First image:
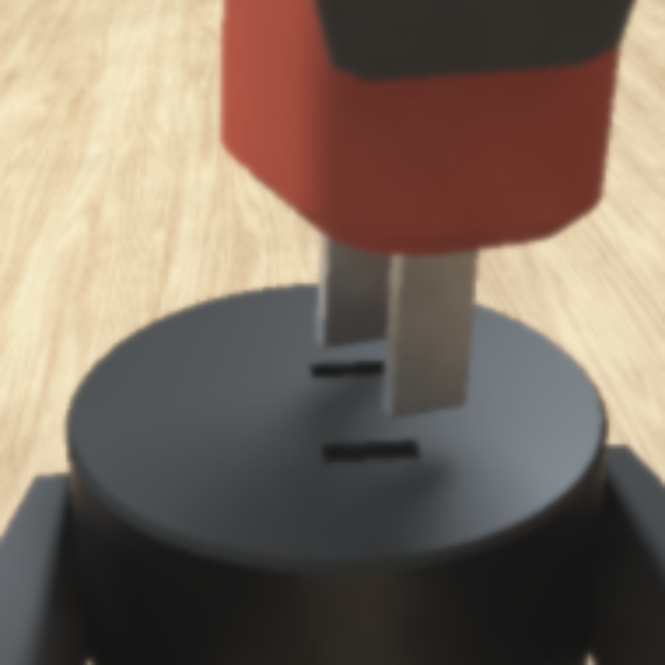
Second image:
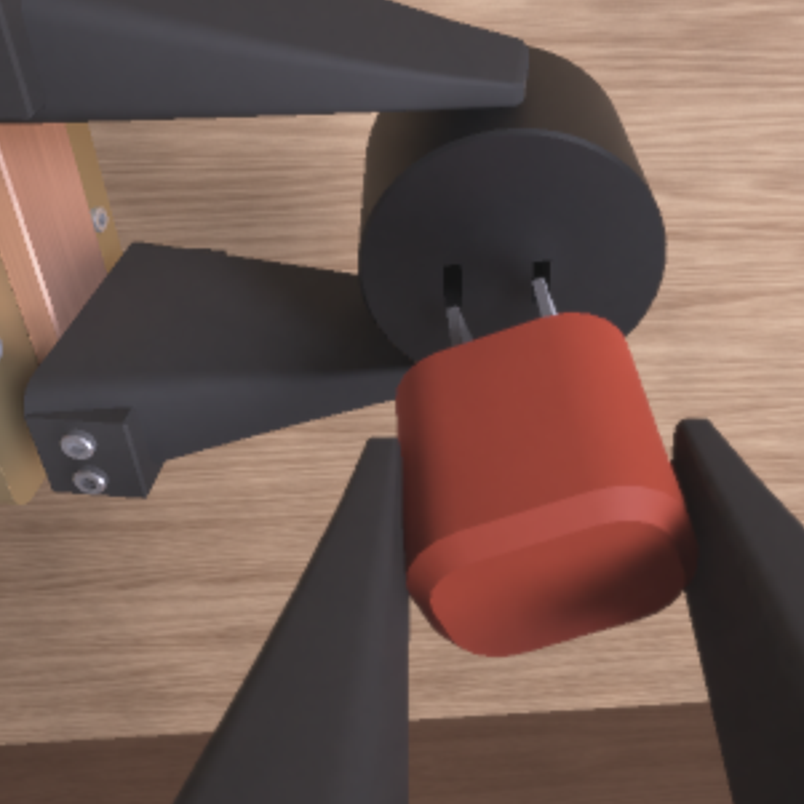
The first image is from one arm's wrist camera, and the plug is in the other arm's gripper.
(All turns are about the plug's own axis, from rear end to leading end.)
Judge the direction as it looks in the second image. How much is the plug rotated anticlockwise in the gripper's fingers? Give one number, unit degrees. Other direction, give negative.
17
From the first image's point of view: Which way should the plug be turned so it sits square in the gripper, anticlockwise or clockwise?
clockwise
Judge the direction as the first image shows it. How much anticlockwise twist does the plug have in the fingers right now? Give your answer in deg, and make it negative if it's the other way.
17
